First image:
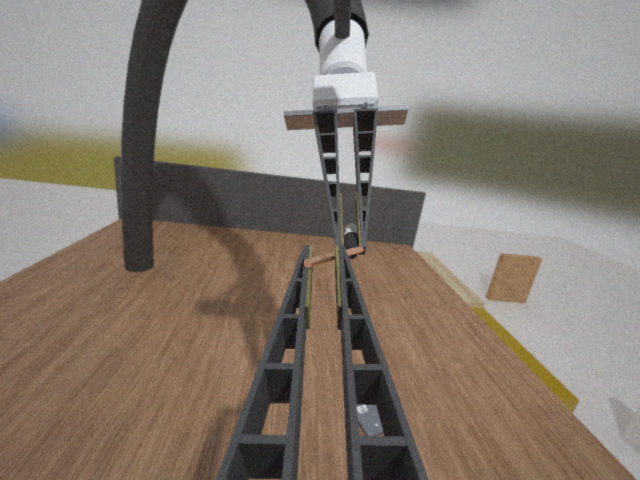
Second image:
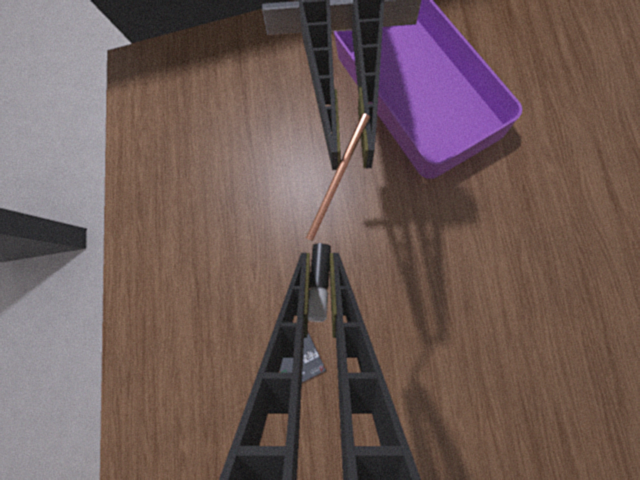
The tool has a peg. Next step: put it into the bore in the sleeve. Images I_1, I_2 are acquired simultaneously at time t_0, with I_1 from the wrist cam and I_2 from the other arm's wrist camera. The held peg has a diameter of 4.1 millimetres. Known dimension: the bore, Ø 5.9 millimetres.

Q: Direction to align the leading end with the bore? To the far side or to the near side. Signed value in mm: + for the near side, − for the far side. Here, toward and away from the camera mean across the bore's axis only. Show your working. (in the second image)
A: The second image: leading end at [309, 239], bore at [321, 246]
The first image: leading end at [360, 249], bore at [350, 253]
Let g be the gap along the axis, d the offset away from the second image's camera, and s the offset to the right in the second image
s ≈ -6.9 mm
In the second image it looks 3.0 mm out along the axis: 0.95 g - 0.3 d - 0.01 s = 3.0
In the first image it looks -2.9 mm out along the axis: 0.49 g + 0.87 d + 0.08 s = -2.9
Solving: g = 1.9 mm, d = -3.8 mm
Answer: -3.8
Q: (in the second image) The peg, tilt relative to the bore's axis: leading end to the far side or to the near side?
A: far side
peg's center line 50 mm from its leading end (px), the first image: [325, 258]
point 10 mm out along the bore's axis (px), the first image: [349, 260]
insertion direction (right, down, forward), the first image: [0.11, -0.45, 0.88]
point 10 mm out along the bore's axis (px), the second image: [323, 228]
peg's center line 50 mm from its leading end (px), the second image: [350, 150]
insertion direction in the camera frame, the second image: [-0.07, 0.95, -0.31]
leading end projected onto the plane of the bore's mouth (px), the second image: [308, 242]
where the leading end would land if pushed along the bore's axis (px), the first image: [360, 247]
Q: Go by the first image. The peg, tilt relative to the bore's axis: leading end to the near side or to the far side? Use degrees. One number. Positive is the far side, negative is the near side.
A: 22
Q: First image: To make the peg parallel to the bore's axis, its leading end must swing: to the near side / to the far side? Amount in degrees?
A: near side, 22°
